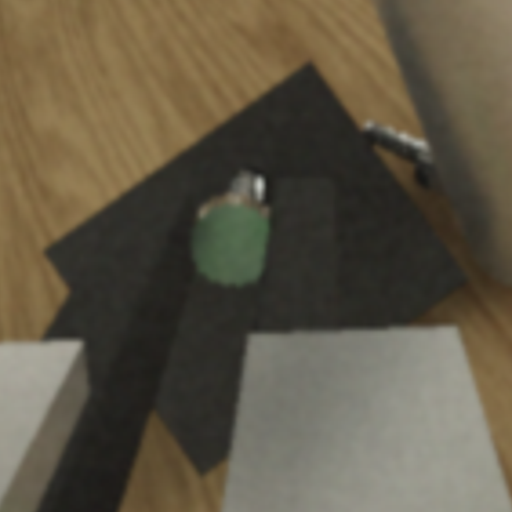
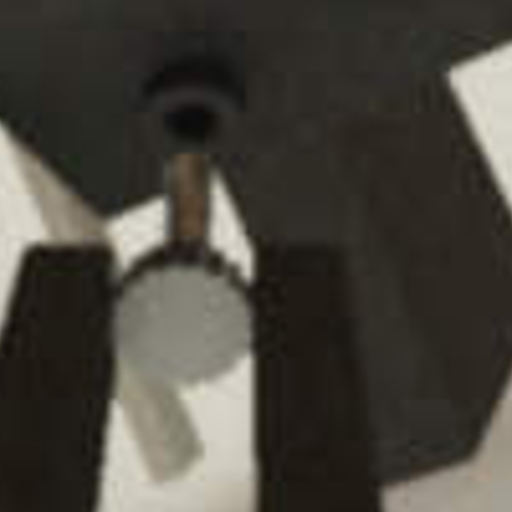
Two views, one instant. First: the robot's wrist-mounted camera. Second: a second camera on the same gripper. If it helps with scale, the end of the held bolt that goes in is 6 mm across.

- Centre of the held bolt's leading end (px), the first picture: (247, 185)
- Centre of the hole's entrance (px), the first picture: (250, 186)
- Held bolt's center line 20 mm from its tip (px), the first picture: (239, 220)
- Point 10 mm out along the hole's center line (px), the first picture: (247, 184)
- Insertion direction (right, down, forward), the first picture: [-0.03, 0.06, 1.00]
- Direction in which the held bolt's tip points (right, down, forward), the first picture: [-0.02, -0.27, 0.96]
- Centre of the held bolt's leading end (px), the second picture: (190, 173)
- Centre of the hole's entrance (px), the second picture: (192, 125)
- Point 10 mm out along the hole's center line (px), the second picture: (189, 185)
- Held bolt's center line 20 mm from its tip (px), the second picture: (185, 263)
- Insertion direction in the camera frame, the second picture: [0.03, -0.62, 0.78]
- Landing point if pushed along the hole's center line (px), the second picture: (193, 124)
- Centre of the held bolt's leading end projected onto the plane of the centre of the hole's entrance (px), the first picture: (250, 186)
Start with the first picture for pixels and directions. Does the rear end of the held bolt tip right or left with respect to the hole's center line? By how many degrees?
0°
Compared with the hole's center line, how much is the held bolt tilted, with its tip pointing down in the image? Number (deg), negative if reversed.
-19
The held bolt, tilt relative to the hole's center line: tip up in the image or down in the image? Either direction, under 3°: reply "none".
Up
